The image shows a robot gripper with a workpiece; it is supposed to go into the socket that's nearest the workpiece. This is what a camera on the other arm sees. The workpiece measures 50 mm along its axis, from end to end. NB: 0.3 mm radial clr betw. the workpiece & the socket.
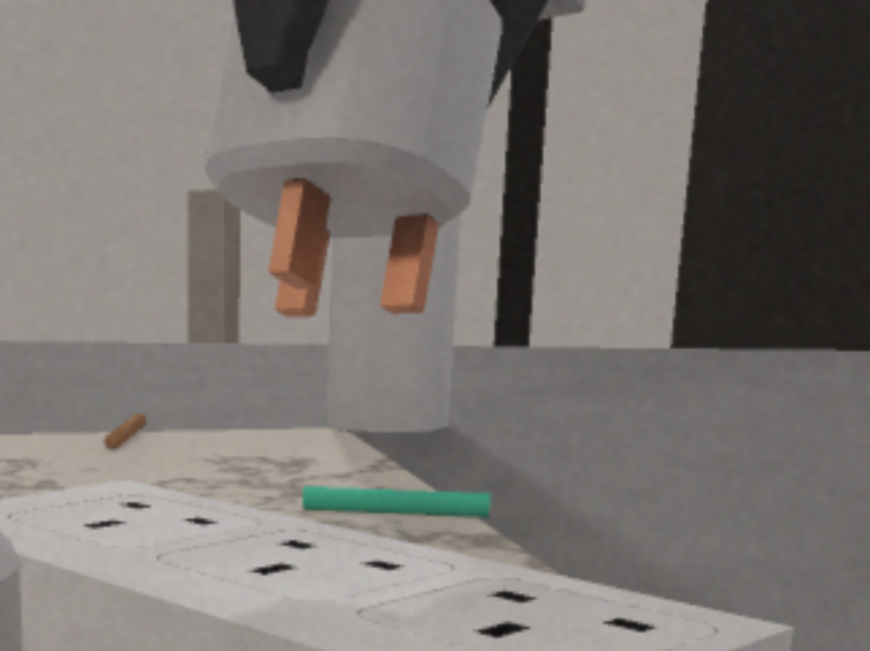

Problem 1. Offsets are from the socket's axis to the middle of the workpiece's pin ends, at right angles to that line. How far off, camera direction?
7 mm too close to the camera.
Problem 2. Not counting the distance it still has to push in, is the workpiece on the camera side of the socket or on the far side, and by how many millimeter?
On the camera side, 7 mm.
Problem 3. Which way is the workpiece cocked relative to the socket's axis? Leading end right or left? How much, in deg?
8 deg left
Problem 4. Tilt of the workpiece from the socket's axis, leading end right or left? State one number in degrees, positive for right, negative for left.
-8
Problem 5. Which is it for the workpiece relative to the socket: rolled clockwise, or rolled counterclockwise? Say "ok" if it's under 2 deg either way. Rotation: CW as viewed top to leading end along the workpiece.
counterclockwise
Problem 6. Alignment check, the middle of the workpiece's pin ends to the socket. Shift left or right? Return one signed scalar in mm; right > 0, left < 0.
-1
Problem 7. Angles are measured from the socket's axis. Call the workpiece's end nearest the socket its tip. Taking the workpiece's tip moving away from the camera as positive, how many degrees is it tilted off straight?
-18°
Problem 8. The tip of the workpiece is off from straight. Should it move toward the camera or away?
away
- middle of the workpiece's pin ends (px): (316, 296)
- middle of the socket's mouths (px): (302, 562)
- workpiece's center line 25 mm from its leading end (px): (342, 150)
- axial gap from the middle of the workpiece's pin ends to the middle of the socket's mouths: 48 mm
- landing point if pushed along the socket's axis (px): (309, 572)
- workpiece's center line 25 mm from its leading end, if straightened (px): (320, 138)
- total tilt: 20 deg
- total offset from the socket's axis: 8 mm
